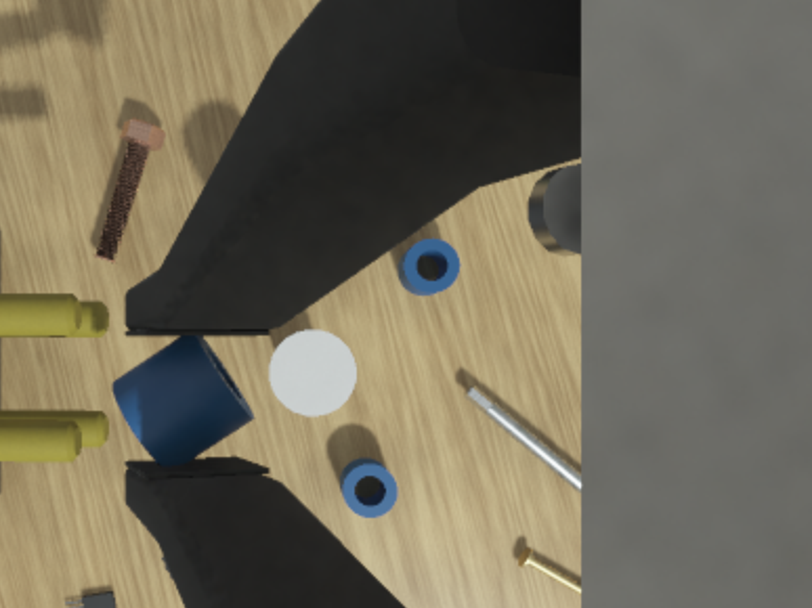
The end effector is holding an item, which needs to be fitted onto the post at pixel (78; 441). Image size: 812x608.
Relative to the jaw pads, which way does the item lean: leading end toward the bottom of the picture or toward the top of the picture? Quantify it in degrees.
Down, 34 degrees
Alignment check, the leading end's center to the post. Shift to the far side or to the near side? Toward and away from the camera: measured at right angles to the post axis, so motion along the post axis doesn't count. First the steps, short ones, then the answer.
Leading end at [142, 426], post at [78, 441]
Gap along the axis ≈ 16.4 mm
Pushed straight on, it lands at [58, 425]
Its miss has a component of 20.0 px to the near side
Scale that way ≈ 1.32 px/mm
Offset = 20.0 / 1.32 = 15.2 mm
Answer: Far side
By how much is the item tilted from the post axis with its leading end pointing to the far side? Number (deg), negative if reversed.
4
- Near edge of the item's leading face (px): [129, 428]
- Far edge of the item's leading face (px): [154, 425]
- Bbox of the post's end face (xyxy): [74, 426, 81, 456]
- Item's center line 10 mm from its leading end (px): [186, 397]
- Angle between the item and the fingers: 70 degrees
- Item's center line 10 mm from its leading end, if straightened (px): [195, 427]
